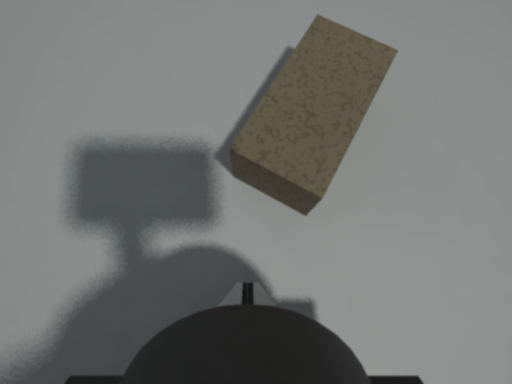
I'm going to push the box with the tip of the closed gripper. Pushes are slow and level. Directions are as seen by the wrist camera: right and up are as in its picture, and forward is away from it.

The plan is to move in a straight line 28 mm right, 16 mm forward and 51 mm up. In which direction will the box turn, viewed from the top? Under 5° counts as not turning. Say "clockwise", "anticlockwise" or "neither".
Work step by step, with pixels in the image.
The push goes from (247, 298) to (308, 177).
In the image, it goes mostly up.
The center of mass is at (311, 116). Projected to the push's height, it's at (307, 126).
The push's line passes right of the center of mass.
Pushing up, right of the center of mass, turns it counterclockwise.
Answer: anticlockwise
